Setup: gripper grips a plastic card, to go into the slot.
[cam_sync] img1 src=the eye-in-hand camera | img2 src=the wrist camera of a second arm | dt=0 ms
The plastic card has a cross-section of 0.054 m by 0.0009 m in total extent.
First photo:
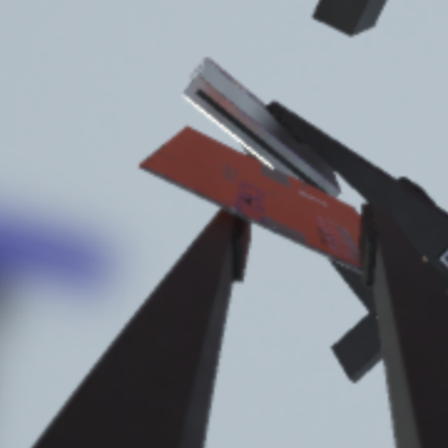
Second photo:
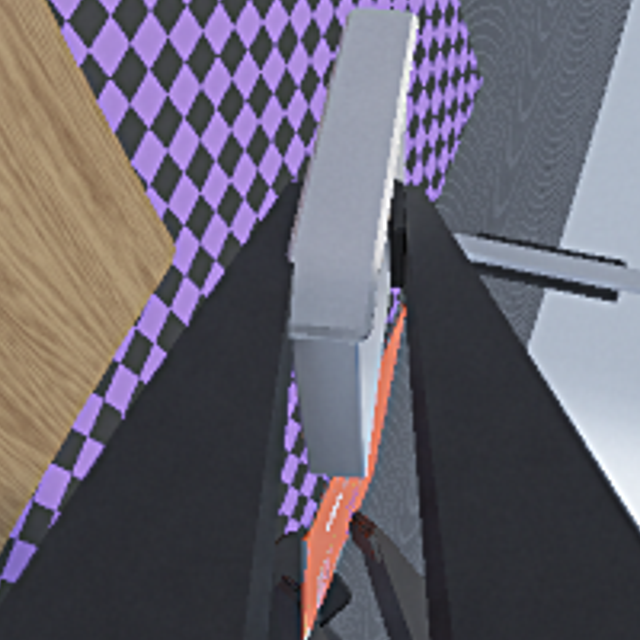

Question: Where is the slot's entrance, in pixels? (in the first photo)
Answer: (263, 144)

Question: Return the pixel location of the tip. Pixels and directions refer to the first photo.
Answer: (270, 168)

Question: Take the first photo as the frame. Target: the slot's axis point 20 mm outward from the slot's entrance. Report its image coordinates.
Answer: (262, 159)

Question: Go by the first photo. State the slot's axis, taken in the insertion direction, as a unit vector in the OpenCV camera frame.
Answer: [-0.18, -0.31, 0.93]

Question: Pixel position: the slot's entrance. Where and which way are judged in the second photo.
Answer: (361, 312)

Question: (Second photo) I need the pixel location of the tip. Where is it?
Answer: (358, 413)

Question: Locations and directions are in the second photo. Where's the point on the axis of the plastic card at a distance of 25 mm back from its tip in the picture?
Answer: (350, 466)

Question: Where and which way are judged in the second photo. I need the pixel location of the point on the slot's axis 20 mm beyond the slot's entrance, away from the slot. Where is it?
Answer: (364, 380)

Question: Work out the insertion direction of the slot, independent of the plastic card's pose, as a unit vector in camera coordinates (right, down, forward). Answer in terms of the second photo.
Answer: [0.05, -0.70, -0.71]

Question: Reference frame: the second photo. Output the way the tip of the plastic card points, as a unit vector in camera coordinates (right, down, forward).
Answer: [0.15, -0.63, -0.76]

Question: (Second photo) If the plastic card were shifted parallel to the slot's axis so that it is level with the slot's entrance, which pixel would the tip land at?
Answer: (352, 321)

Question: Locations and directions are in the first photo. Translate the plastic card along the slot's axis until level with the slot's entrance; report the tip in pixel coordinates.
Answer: (269, 145)

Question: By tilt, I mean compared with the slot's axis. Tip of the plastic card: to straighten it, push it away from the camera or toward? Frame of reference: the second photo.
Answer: Away

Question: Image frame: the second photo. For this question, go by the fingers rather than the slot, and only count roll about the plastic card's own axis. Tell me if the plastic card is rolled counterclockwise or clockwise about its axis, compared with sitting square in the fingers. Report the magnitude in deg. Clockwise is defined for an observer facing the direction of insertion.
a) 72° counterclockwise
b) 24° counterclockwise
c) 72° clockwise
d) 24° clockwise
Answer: d

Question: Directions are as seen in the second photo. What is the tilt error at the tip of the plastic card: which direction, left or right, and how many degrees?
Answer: Right, 5°

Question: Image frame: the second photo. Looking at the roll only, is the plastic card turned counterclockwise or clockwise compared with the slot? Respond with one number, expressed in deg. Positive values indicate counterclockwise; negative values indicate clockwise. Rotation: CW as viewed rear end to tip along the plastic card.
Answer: 13

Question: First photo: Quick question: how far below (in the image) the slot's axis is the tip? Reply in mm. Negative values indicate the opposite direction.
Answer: 0.4
